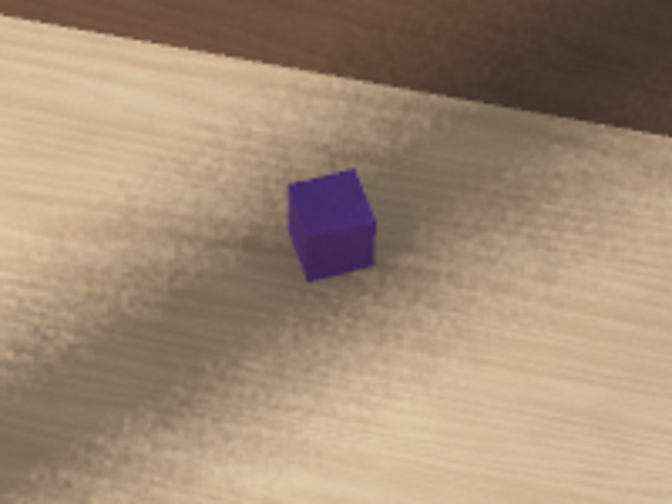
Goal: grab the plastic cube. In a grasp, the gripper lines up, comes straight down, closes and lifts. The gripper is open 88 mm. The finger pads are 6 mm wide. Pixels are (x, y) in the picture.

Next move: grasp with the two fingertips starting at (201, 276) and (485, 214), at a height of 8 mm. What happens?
It's held firmly, and lifts cleanly.
